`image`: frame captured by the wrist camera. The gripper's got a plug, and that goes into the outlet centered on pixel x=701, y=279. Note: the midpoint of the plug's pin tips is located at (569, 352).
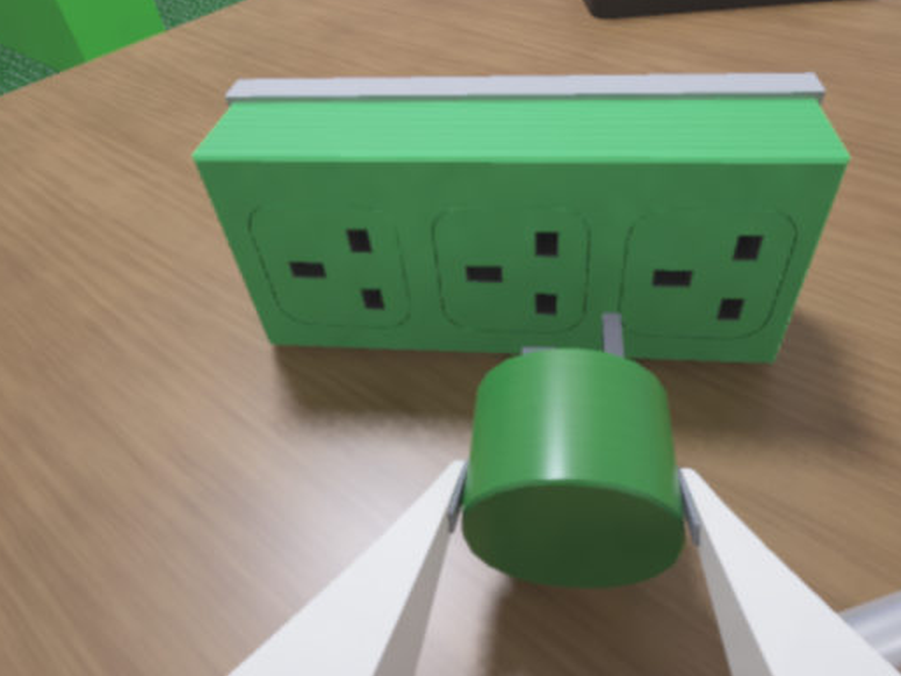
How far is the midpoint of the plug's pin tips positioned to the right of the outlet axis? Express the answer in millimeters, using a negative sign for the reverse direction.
-35

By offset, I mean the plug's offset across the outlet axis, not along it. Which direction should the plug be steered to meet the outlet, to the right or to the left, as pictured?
It should be steered to the right.

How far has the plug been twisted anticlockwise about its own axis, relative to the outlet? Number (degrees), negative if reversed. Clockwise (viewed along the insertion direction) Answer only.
2

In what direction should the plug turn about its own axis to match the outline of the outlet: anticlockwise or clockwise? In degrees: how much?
2° clockwise

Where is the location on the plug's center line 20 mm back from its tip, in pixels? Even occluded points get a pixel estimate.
(570, 420)

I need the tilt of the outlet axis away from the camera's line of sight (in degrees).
44

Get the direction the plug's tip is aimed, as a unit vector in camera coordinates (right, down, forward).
[0.10, -0.66, 0.74]

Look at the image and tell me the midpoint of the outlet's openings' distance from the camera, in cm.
18.0 cm

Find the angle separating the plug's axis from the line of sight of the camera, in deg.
49

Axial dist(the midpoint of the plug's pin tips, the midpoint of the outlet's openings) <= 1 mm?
No

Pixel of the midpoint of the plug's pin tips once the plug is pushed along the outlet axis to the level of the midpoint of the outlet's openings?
(569, 287)
